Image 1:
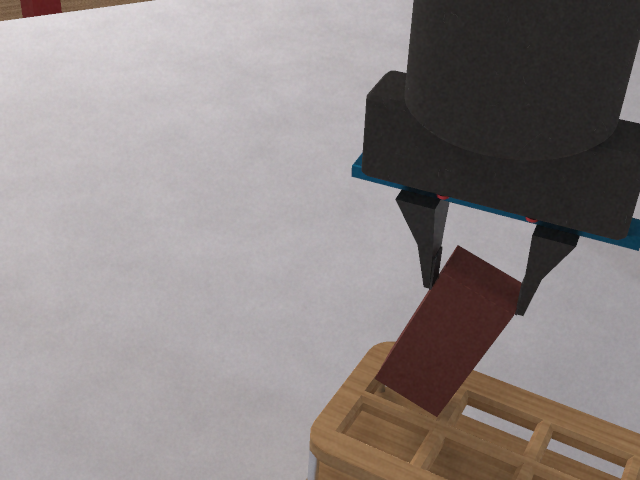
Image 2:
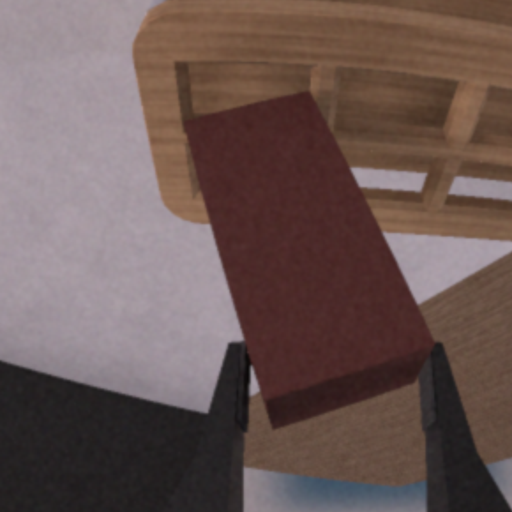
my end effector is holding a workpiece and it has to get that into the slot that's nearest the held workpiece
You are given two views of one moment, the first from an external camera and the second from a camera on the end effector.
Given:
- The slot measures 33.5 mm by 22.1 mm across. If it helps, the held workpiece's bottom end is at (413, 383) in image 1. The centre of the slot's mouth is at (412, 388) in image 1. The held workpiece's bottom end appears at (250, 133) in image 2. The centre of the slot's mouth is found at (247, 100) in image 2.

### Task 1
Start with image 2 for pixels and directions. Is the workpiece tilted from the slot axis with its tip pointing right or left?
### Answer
left
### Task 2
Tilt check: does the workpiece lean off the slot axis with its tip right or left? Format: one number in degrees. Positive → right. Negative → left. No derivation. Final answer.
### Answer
-19
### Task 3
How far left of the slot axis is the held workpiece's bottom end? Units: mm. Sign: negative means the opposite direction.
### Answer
-1.9
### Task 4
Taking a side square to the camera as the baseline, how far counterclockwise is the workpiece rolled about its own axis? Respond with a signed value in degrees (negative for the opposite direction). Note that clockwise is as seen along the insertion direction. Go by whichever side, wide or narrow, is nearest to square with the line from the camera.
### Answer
-10
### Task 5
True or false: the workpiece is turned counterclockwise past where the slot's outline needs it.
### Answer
True
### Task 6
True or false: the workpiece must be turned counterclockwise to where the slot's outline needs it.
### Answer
False
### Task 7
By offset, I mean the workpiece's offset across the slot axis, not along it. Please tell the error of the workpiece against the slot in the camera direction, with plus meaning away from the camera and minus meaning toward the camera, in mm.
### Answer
+4.6 mm
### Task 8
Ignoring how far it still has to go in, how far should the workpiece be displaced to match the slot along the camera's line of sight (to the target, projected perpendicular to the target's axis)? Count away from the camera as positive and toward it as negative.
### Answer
-4.6 mm
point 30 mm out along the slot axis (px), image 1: (419, 340)
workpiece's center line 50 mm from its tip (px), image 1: (460, 315)
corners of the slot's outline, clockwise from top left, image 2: (182, 67), (313, 70), (307, 133), (189, 129)
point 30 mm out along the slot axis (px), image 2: (237, 182)
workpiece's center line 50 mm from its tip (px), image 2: (310, 290)
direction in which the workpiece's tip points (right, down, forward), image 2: [-0.32, -0.84, 0.44]
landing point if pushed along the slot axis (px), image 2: (252, 114)
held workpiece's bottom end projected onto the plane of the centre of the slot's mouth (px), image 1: (411, 396)
